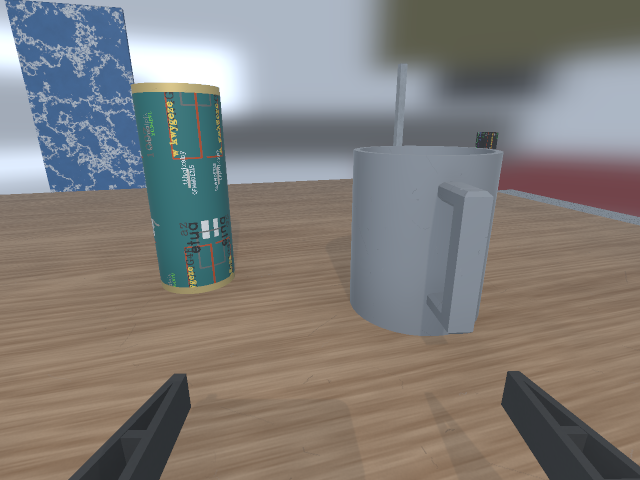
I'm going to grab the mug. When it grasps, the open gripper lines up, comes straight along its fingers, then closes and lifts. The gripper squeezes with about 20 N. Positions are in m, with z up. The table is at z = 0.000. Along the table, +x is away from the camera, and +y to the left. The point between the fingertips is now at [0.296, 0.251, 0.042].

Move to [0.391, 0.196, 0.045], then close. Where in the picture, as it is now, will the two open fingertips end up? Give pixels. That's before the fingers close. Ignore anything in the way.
[355, 256] and [519, 255]

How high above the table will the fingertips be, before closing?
0.045 m

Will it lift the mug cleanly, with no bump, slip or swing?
Yes.

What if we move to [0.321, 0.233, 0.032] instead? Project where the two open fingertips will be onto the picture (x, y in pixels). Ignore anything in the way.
[266, 361] and [513, 360]

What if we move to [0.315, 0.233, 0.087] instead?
[255, 213] and [557, 212]
